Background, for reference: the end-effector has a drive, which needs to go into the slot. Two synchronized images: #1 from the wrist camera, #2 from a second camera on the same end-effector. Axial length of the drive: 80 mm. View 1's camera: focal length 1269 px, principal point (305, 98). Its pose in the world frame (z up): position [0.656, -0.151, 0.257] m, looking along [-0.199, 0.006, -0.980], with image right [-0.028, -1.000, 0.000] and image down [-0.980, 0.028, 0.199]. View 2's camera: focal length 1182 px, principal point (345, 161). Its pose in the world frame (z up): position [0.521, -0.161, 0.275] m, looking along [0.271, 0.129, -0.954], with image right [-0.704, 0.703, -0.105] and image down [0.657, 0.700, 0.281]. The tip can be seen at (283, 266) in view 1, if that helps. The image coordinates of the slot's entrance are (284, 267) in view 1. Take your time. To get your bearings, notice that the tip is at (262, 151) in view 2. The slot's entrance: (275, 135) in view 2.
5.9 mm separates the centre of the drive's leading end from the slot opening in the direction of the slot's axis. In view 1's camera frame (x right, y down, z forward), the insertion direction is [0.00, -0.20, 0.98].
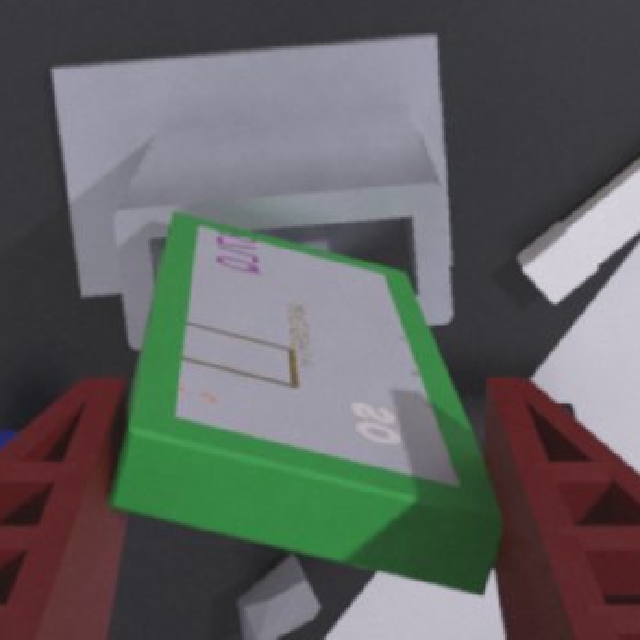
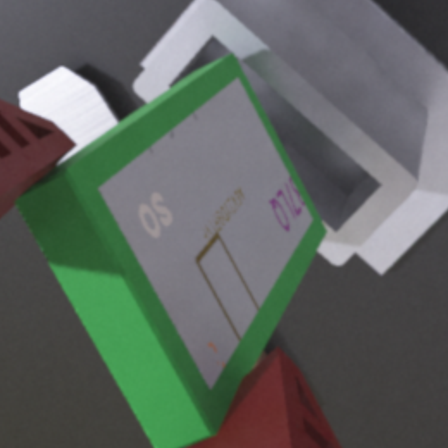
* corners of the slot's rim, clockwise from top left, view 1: (148, 239), (413, 216), (419, 295), (157, 317)
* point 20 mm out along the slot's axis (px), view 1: (282, 312)
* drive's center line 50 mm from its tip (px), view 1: (296, 391)
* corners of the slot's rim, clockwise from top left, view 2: (212, 34), (382, 184), (336, 232), (168, 85)
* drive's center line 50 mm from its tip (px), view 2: (184, 239)
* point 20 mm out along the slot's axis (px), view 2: (257, 165)
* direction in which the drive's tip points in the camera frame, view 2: [0.16, -0.26, 0.95]
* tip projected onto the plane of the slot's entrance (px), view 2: (267, 143)
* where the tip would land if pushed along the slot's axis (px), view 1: (283, 254)
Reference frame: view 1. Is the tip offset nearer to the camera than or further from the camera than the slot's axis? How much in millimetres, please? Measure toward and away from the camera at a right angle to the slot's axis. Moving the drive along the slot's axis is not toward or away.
nearer, 2.2 mm
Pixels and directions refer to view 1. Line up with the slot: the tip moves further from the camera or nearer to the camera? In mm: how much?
further, 2.2 mm
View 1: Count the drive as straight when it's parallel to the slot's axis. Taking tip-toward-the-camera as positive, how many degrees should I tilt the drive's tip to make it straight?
2 degrees
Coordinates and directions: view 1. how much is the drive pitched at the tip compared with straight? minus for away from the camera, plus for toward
-2°
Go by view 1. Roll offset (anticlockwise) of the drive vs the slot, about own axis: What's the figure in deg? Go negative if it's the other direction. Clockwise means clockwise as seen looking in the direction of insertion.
-21
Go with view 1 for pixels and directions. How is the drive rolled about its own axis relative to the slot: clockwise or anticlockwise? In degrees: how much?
clockwise, 21°
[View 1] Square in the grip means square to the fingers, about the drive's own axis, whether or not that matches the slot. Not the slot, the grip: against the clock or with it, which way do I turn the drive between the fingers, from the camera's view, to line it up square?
against
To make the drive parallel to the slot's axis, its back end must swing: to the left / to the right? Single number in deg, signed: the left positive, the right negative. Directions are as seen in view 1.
3
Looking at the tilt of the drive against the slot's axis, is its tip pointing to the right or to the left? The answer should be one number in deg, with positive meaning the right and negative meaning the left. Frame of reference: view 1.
-3
